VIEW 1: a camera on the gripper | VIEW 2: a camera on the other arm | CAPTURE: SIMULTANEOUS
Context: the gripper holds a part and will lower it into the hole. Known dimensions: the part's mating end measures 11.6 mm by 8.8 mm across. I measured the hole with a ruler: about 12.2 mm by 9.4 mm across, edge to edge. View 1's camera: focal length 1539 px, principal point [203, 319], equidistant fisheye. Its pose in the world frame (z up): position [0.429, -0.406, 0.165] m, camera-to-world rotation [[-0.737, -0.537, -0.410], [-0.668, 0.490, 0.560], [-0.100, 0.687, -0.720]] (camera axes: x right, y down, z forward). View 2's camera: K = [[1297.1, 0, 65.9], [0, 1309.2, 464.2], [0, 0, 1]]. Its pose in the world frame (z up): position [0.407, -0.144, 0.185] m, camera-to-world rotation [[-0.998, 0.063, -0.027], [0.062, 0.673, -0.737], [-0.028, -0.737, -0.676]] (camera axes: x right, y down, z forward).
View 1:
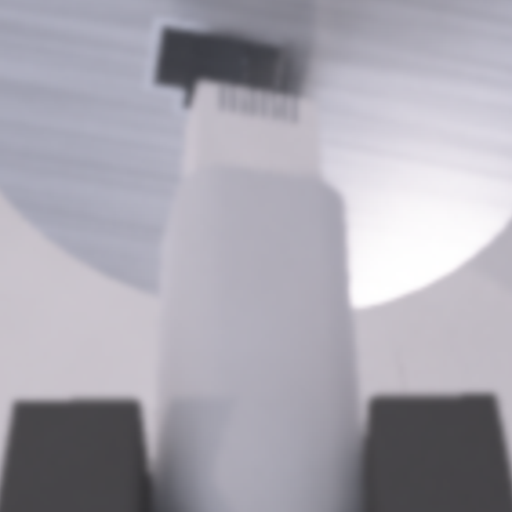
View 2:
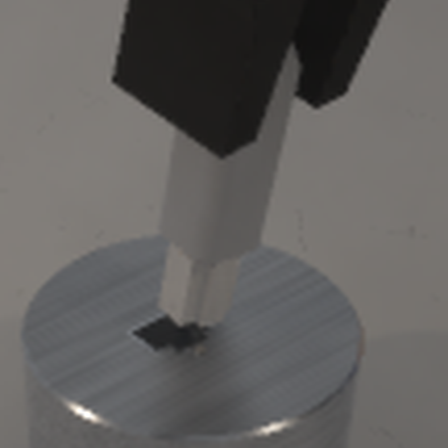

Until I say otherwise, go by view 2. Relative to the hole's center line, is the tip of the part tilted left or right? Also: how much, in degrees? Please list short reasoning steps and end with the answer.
Tip at [193, 308]
20 mm back along its center line: [213, 213]
If it were straight, that would be at [198, 213]
The difference has a component of 14.8 px right
At about 5.83 px/mm, that's 14.8 / 5.83 = 2.5 mm
Its rear end leans asin(2.5 / 20) = 7° that way, so its tip points left
Answer: Left, 7°
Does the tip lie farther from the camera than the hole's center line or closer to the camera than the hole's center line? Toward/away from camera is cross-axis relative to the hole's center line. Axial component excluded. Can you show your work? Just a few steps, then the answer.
View 2: tip at [193, 308], hole at [169, 328]
View 1: tip at [250, 114], hole at [218, 65]
Let g be the gap along the axis, d the offset away from view 2's camera, and s the offset to the right in view 2
s ≈ 4.4 mm
In view 2 it looks 3.7 mm out along the axis: 0.8 g + 0.6 d - 0.01 s = 3.7
In view 1 it looks 4.2 mm out along the axis: 0.57 g - 0.6 d + 0.57 s = 4.2
Solving: g = 4.0 mm, d = 0.9 mm
Answer: Farther
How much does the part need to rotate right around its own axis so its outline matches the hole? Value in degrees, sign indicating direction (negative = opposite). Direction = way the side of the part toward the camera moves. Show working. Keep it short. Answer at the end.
Across its tip, its midline runs from [168, 317] to [218, 300]
Matched to the hole, that would run from [170, 318] to [217, 299]
So it's rolled about 4° left
Answer: 4
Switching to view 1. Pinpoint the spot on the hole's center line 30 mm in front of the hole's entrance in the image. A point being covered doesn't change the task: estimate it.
[185, 269]
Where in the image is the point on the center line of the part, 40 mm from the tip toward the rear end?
[255, 451]
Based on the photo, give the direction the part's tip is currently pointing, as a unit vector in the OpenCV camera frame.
[0.01, -0.75, 0.66]
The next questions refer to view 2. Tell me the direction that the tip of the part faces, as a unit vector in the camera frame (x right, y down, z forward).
[-0.10, 0.73, 0.67]
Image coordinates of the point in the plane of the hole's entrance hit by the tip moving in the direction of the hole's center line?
[193, 326]
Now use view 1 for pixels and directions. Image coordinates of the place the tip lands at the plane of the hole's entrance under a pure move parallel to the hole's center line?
[253, 91]
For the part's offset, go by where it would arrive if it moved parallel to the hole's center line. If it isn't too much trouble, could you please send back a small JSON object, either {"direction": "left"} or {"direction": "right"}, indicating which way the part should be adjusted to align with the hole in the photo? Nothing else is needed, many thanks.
{"direction": "left"}
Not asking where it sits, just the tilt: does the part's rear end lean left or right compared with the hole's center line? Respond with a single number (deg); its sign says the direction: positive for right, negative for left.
6
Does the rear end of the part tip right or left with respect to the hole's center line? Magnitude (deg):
Right, 6°
